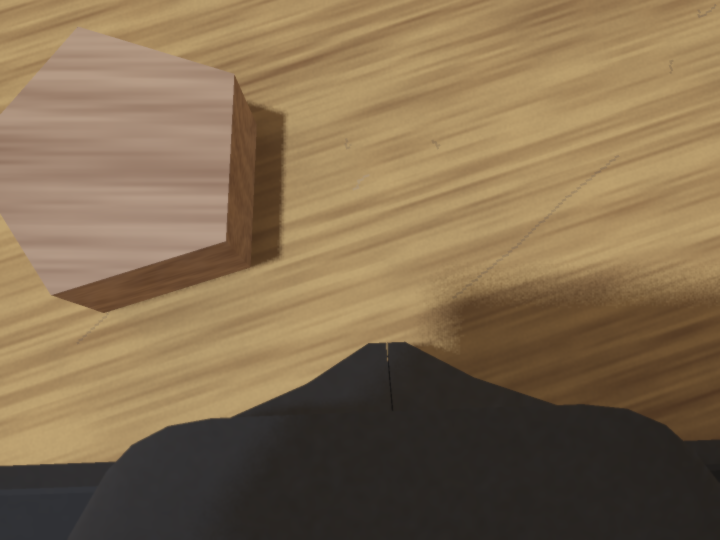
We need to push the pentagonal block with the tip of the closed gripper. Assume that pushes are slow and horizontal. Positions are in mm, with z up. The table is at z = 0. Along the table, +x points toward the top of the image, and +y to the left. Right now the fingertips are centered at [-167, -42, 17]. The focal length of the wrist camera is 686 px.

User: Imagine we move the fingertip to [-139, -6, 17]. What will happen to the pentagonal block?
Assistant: It slides along with almost no turn.

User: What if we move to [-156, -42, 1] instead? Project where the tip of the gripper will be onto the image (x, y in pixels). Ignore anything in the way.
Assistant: [386, 317]

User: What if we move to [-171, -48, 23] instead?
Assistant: [418, 383]

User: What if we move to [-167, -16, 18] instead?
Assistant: [255, 364]
